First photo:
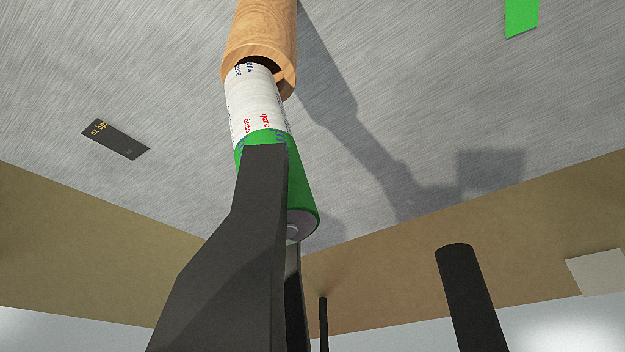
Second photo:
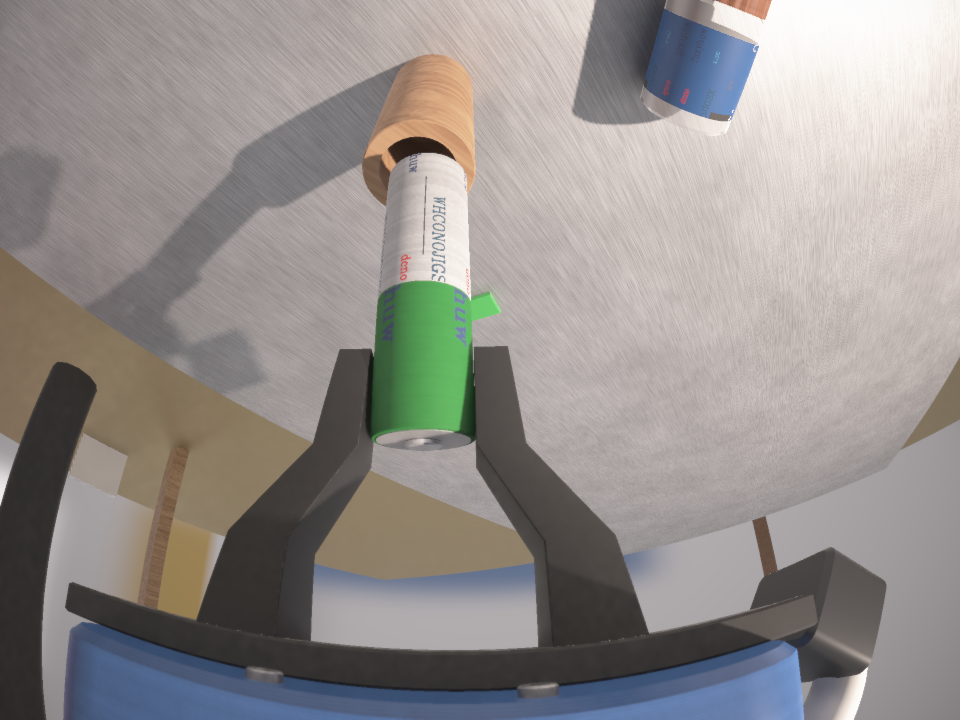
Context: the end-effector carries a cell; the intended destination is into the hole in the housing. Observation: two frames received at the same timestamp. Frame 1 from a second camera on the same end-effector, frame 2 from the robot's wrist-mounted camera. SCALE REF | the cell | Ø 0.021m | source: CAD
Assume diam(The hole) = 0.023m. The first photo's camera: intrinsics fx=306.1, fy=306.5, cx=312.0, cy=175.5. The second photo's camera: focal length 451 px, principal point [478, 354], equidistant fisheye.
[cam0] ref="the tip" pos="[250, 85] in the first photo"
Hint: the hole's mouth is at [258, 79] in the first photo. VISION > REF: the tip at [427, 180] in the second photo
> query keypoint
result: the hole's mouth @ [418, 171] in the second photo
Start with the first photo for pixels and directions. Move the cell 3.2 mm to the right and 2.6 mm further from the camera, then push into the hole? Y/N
No. Swing the cell's rear end 12.5° to the left and 5.7° further from the camera, pivoting on its tip. Then make that move, and slide it straight in.
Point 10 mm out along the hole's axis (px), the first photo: [256, 93]
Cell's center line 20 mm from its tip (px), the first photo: [257, 115]
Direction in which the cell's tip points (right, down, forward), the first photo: [-0.26, -0.75, 0.61]
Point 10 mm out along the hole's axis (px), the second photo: [415, 189]
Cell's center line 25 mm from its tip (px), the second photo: [425, 253]
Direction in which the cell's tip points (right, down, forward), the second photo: [-0.04, -0.92, 0.39]
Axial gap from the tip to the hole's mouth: 8.9 mm
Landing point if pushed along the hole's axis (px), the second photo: [429, 164]
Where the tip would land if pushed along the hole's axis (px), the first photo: [252, 72]
